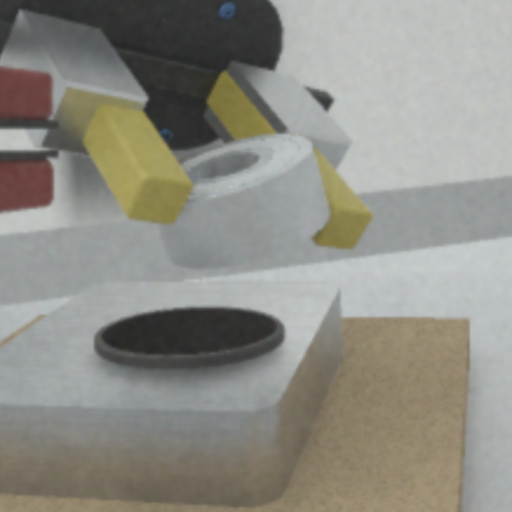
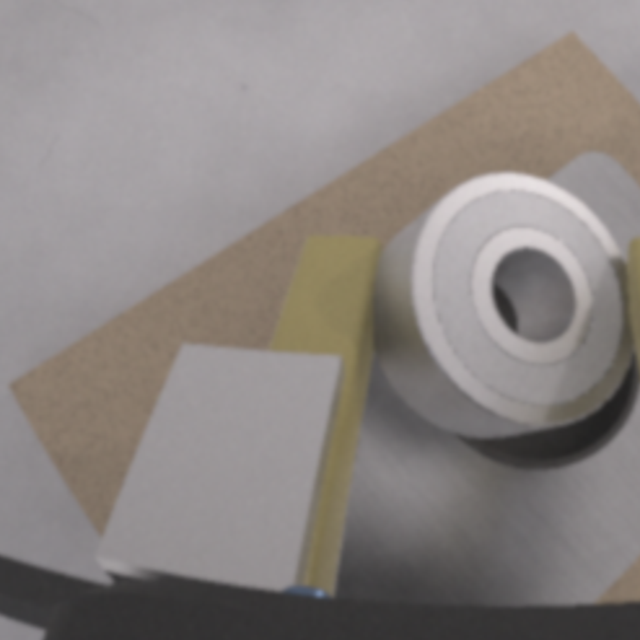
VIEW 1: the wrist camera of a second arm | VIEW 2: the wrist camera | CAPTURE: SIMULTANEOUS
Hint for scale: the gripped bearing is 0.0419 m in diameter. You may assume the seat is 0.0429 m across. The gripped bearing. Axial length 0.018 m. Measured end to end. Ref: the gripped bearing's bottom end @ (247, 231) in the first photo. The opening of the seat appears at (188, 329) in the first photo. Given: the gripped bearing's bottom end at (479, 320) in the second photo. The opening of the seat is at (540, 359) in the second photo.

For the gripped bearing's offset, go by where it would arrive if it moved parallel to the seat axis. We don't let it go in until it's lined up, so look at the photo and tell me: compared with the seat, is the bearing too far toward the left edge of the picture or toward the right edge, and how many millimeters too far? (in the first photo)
Toward the right edge, 15.8 mm

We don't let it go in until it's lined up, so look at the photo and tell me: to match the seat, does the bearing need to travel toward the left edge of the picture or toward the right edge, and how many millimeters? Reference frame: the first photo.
Toward the left edge, 15.8 mm

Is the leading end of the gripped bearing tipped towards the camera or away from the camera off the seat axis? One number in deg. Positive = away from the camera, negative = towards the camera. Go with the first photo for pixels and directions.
9.7

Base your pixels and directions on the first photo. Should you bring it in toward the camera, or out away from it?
In toward the camera

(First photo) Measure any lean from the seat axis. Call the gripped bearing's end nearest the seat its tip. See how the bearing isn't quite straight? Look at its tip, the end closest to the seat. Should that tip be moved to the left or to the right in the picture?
Left

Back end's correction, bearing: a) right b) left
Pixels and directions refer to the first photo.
a
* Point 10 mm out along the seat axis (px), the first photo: (186, 289)
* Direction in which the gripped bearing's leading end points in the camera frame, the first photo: [0.28, 0.92, 0.28]
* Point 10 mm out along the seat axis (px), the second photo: (555, 349)
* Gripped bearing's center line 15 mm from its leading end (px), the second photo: (525, 298)
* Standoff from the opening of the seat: 21.9 mm
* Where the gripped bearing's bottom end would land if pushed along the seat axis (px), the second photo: (454, 345)
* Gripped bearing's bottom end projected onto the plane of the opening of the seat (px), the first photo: (252, 317)

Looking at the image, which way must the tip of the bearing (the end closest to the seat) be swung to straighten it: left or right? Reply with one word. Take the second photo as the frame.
right

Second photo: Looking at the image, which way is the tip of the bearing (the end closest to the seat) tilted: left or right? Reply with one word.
left
